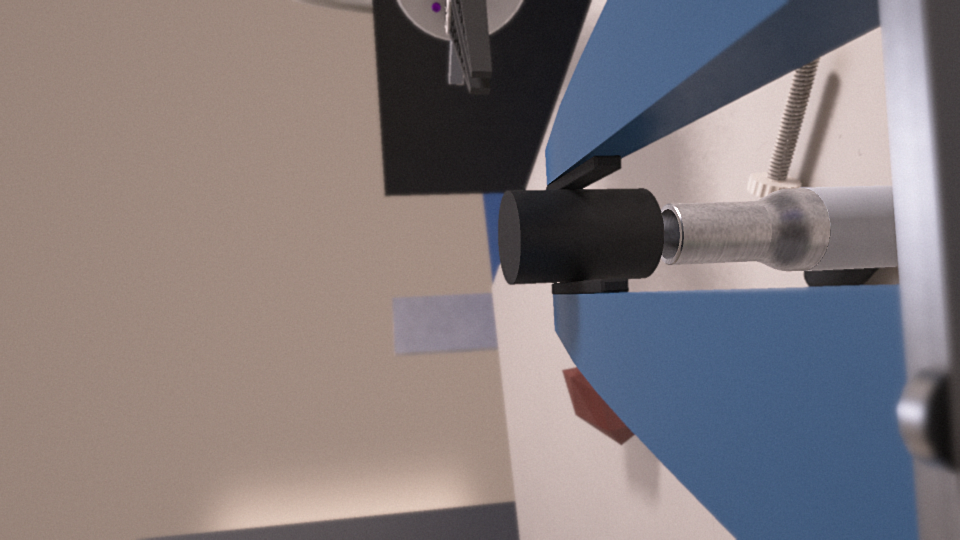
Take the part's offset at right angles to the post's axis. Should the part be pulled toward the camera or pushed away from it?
pushed
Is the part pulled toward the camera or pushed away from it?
pulled
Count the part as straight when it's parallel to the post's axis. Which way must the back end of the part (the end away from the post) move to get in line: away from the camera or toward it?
Away from the camera
